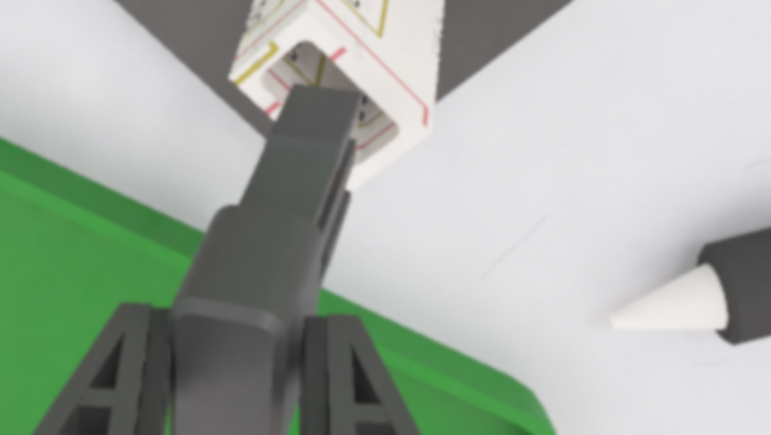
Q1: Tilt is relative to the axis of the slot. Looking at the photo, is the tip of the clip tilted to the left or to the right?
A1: To the right.

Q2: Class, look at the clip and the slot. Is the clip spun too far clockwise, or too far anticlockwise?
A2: clockwise

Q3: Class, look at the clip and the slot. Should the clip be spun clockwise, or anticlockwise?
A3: anticlockwise

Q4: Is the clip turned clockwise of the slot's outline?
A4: Yes.
